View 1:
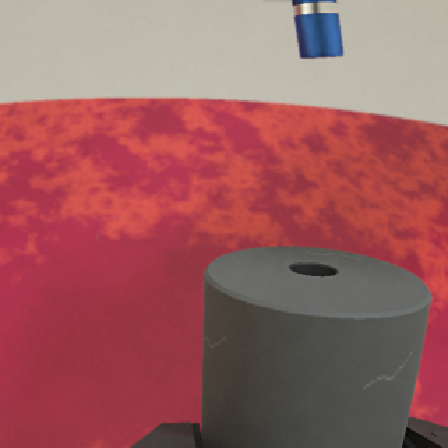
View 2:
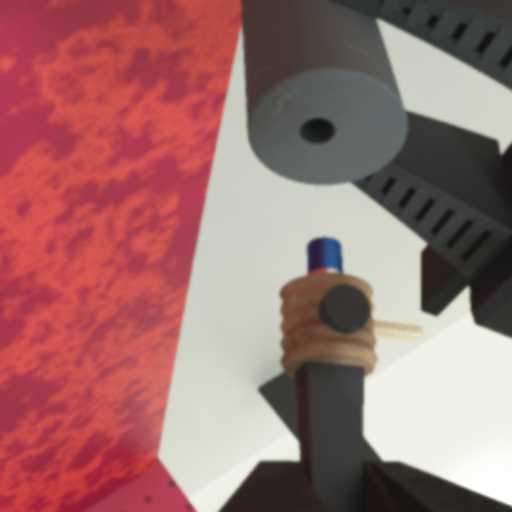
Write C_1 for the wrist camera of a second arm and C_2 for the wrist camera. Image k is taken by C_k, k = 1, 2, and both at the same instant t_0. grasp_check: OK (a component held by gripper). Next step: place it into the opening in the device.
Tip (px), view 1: (322, 57)
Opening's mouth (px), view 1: (313, 269)
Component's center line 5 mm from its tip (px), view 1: (316, 16)
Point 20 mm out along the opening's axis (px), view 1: (323, 105)
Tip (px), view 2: (324, 245)
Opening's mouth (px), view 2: (317, 131)
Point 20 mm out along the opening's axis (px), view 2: (329, 217)
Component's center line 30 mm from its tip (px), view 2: (331, 447)
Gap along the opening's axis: 25.8 mm
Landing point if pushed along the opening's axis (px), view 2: (309, 129)
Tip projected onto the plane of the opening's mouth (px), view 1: (310, 266)
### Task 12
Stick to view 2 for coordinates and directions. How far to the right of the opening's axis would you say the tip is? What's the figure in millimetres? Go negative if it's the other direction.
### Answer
-1.3
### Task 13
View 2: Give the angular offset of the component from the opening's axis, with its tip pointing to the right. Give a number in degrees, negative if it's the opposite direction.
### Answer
3
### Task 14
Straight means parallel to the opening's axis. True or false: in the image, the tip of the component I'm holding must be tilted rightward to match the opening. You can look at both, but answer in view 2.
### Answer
False
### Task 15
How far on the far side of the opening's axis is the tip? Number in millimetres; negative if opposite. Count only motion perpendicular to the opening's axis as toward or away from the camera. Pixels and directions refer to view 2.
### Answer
-0.6
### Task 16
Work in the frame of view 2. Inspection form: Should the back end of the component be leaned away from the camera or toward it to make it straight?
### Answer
The back end should be leaned 9° toward the camera.
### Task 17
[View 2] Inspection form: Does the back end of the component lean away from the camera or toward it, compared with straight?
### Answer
The back end leans 9° away from the camera.
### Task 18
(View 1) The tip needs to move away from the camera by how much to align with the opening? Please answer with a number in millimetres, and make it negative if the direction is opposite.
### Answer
-1.4
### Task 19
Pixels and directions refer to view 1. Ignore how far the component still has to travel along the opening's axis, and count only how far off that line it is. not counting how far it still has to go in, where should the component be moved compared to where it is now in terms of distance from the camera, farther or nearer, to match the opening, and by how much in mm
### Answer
nearer, 1.4 mm
